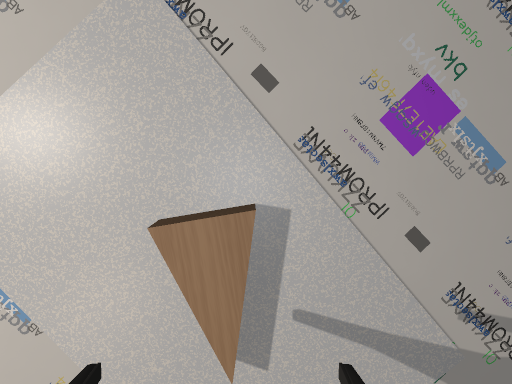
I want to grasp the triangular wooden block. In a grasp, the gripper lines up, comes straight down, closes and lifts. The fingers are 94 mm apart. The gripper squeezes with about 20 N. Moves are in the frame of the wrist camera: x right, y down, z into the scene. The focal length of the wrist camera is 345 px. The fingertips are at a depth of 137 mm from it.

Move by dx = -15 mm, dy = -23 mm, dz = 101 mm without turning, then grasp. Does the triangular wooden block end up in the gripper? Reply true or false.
true
